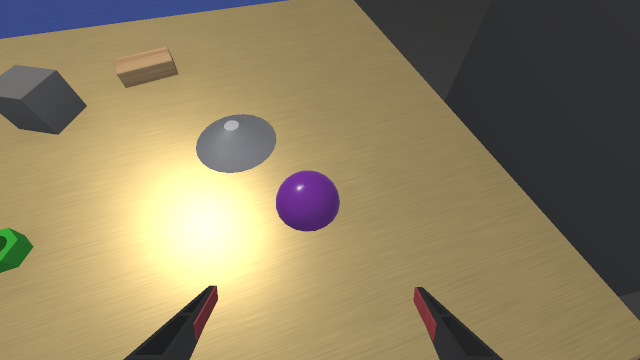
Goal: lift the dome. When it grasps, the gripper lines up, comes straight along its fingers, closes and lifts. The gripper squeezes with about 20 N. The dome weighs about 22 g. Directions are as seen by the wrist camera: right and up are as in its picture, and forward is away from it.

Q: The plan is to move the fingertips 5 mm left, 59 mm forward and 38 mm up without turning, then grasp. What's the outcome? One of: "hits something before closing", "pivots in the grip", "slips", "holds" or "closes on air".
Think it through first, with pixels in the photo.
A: Open fingertips: (241, 204) and (379, 205)
Their height above the table: 25 mm
Way in: clear.
Between the pads: nothing. They close 4 mm short of it.
Answer: closes on air
